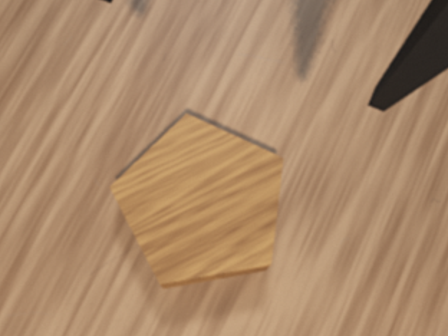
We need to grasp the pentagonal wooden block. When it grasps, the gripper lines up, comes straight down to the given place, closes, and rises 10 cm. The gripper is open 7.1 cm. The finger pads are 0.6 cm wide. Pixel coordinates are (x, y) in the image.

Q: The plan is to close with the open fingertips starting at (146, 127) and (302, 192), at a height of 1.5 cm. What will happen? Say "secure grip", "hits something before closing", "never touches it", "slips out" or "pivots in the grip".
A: secure grip
